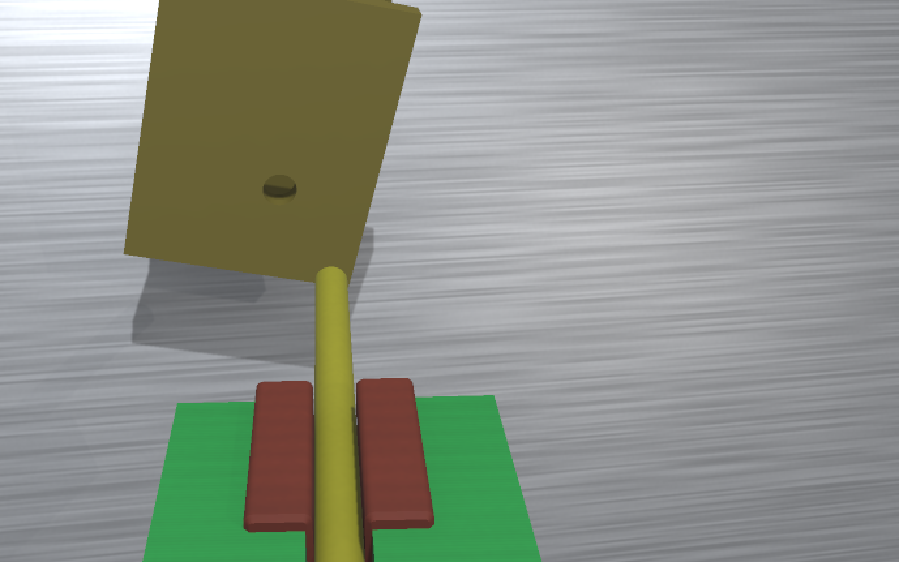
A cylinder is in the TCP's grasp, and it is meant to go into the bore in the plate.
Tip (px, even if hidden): (331, 279)
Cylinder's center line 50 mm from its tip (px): (338, 531)
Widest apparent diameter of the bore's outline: 34 px
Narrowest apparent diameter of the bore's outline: 30 px
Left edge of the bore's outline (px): (262, 192)
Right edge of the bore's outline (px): (296, 187)
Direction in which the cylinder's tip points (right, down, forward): [0.02, -0.43, 0.91]
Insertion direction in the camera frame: [-0.05, -0.48, 0.87]
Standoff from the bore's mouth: 18.0 mm
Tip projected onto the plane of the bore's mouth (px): (321, 218)
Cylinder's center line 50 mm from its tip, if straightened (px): (375, 556)
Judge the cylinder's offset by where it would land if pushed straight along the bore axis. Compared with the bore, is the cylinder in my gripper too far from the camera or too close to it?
It's too far from the camera.
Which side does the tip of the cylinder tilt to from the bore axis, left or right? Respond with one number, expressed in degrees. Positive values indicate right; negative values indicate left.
4
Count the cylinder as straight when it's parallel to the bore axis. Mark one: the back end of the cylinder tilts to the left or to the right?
left
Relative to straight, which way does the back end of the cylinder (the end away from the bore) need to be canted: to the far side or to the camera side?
Far side
